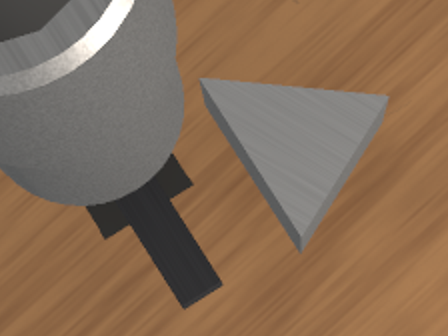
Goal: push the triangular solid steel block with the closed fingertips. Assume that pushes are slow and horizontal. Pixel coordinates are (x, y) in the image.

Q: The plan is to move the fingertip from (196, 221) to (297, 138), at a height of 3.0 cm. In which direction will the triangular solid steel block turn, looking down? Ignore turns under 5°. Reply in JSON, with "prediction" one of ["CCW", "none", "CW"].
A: {"prediction": "none"}
